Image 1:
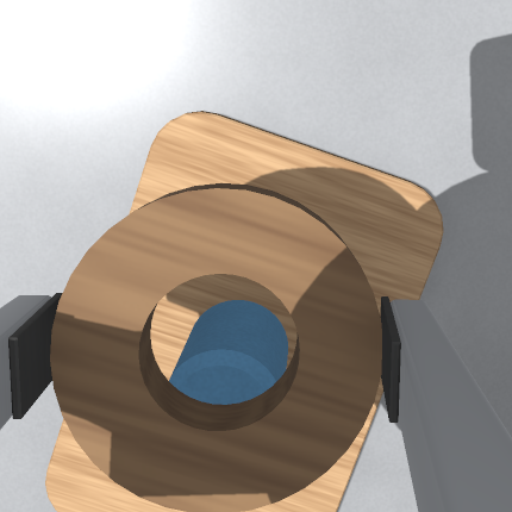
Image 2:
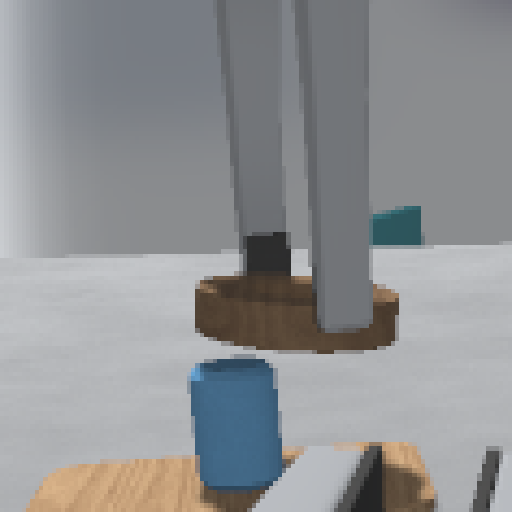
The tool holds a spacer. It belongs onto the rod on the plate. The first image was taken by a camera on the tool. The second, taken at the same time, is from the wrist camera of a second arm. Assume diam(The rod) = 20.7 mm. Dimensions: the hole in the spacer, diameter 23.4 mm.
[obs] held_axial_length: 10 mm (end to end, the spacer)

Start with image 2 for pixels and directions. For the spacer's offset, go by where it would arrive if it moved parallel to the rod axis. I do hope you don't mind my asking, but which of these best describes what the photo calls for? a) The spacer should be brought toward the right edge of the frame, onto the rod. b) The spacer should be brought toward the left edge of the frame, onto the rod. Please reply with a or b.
b

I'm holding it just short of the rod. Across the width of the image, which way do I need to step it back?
To the left.

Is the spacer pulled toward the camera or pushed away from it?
pushed

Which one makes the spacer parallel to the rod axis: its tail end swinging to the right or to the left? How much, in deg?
7° left

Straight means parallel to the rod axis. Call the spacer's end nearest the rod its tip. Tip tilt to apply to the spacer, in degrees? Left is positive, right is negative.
-7°
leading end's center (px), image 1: (224, 333)
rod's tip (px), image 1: (221, 411)
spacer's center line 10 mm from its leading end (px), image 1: (220, 352)
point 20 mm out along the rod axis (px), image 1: (202, 480)
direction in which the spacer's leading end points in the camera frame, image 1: [-0.08, -0.05, 1.00]
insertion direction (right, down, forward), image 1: [-0.02, -0.16, 0.99]
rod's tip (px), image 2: (230, 363)
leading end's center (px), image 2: (295, 332)
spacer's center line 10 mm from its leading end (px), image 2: (297, 290)
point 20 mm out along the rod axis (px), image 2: (223, 278)
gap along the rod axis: 5.5 mm
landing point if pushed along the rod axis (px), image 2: (297, 355)
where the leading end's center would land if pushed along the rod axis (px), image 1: (228, 320)

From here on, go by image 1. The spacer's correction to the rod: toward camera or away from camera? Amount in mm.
Away from camera, 16.2 mm.
